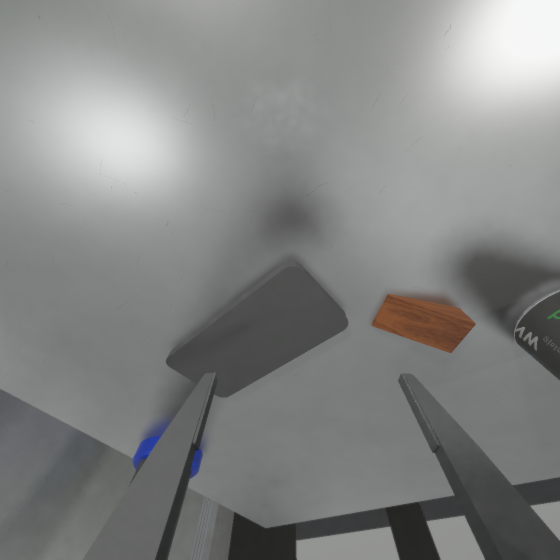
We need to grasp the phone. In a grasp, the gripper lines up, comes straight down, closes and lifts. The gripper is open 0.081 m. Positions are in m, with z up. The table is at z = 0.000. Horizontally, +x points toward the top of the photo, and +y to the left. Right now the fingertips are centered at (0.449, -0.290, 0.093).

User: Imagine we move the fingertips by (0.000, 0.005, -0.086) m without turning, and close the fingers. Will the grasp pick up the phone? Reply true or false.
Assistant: false
